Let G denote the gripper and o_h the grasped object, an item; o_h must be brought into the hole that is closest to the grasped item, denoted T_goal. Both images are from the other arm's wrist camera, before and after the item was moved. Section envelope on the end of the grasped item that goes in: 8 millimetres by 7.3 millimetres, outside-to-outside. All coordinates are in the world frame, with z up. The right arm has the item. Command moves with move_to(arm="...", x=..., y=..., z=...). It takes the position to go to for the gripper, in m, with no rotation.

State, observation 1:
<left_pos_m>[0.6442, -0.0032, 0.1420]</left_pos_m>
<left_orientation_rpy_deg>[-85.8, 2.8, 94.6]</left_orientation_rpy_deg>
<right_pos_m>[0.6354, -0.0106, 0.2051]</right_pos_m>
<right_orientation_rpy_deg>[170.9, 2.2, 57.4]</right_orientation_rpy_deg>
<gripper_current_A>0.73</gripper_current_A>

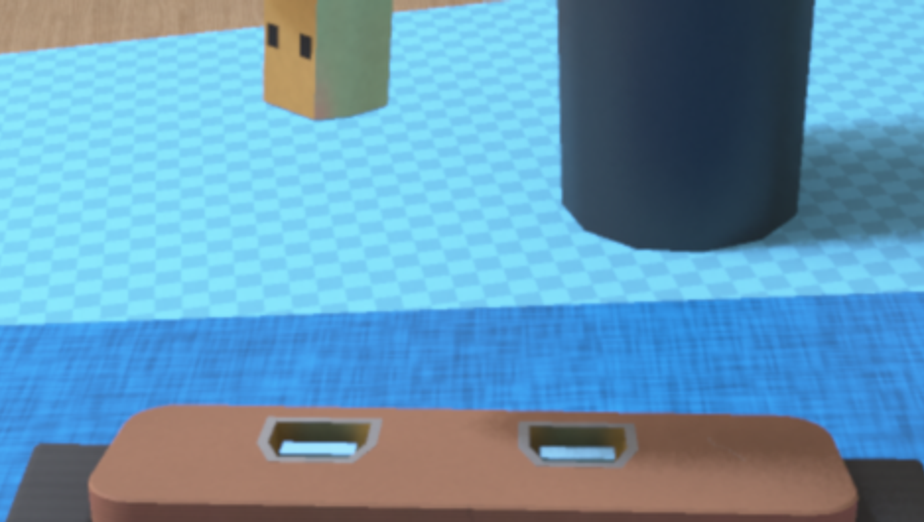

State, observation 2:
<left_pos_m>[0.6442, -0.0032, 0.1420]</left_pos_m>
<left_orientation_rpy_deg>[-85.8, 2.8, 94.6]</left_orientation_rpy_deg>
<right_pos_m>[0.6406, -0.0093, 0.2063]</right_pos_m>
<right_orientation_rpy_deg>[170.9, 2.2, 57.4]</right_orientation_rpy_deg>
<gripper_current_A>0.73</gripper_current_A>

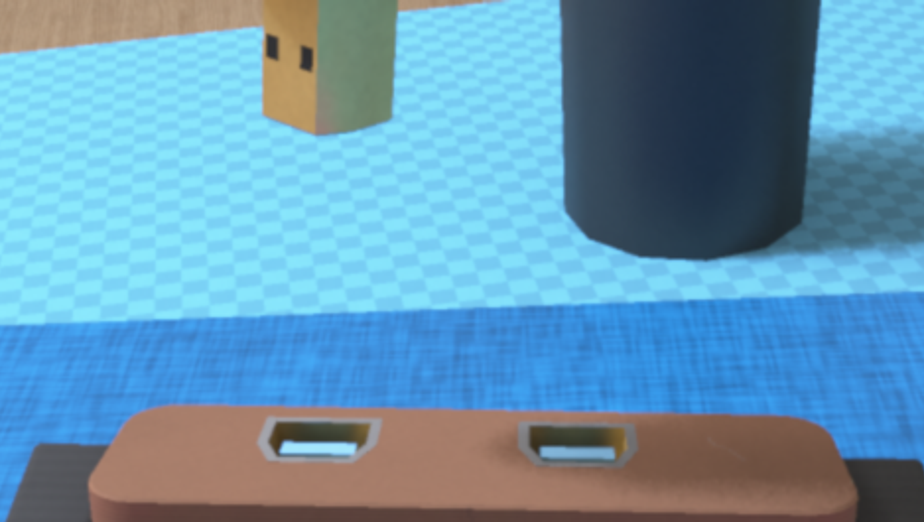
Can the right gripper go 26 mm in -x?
move_to(arm="right", x=0.6146, y=-0.0093, z=0.2063)
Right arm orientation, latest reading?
[170.9, 2.2, 57.4]
